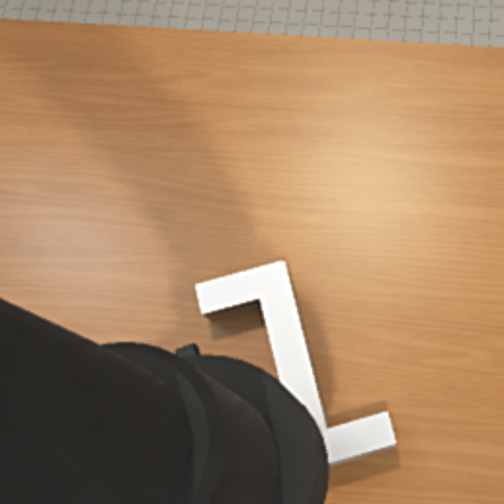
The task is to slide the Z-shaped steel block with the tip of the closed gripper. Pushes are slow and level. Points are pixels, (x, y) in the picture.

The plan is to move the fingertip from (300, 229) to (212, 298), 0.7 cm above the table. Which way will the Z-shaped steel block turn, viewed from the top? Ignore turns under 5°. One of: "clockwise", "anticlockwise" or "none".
anticlockwise
